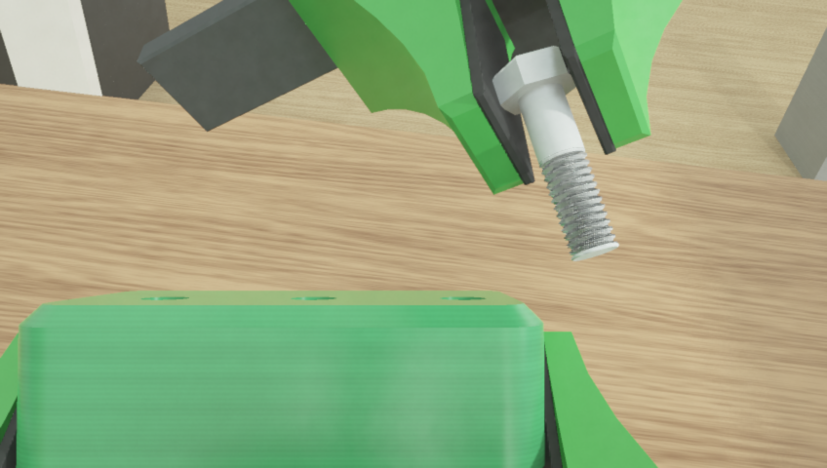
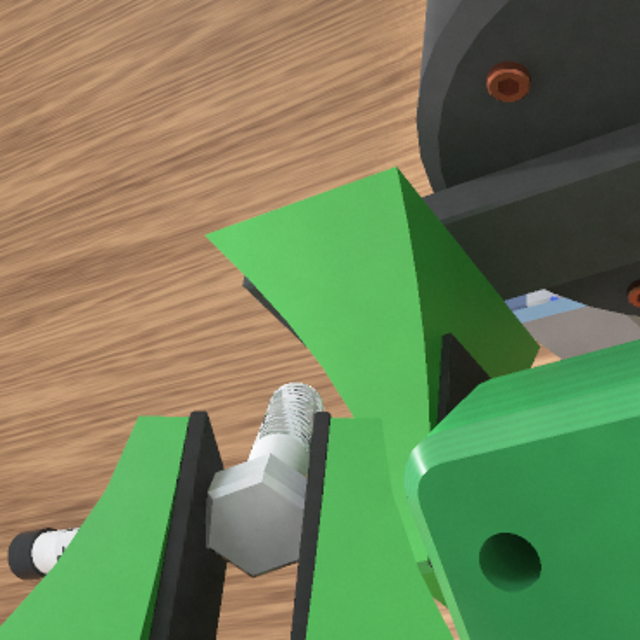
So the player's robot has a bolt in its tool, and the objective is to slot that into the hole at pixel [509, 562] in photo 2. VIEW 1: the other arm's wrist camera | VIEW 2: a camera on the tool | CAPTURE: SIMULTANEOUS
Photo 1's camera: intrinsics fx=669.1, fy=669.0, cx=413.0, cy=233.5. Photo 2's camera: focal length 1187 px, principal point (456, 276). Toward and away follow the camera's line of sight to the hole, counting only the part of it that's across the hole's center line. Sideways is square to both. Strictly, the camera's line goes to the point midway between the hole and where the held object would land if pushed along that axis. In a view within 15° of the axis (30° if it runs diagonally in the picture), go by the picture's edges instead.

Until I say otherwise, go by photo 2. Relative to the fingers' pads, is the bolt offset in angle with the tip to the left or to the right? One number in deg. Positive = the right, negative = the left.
0

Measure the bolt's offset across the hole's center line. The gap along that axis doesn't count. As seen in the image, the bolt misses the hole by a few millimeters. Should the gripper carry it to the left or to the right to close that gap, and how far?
To the right, 24 mm

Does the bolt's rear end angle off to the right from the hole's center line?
Yes

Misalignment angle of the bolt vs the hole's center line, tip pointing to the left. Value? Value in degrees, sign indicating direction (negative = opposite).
17
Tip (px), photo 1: (595, 253)
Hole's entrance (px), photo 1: (462, 298)
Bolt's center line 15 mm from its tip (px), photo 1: (548, 117)
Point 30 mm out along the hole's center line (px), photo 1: (462, 69)
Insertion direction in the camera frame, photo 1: [0.00, 1.00, -0.03]
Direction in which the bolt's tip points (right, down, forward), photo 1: [0.27, 0.94, -0.21]
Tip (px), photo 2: (297, 406)
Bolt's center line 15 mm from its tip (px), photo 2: (270, 488)
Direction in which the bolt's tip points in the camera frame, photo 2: [0.01, -0.32, 0.95]
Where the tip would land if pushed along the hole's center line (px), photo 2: (325, 386)
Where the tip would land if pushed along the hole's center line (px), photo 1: (595, 313)
